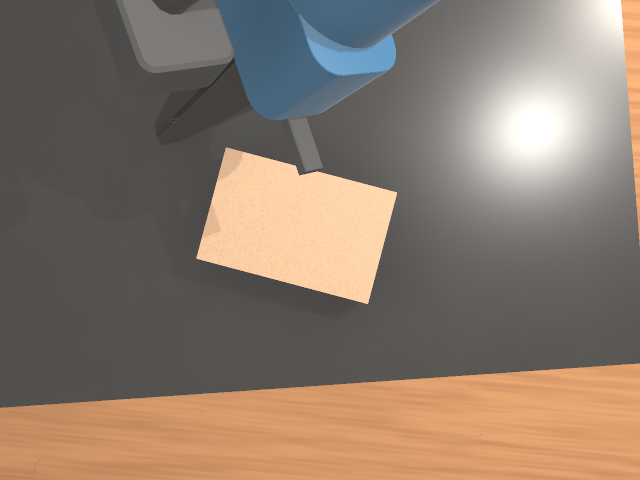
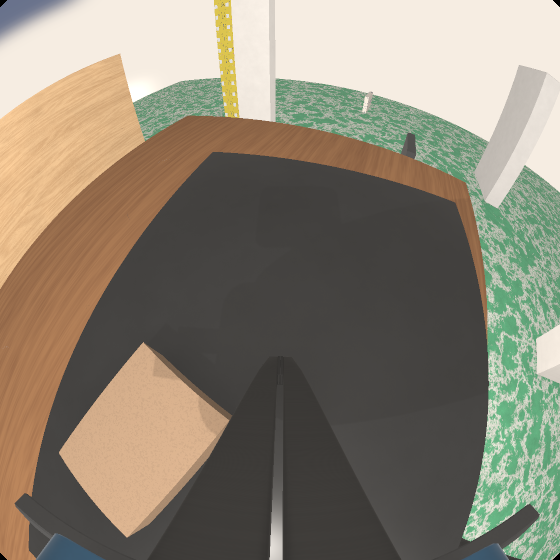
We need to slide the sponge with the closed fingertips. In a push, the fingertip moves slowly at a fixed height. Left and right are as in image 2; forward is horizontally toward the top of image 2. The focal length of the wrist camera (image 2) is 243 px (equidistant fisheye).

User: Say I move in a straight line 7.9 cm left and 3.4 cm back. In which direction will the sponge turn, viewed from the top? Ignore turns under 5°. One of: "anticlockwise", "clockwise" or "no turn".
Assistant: anticlockwise
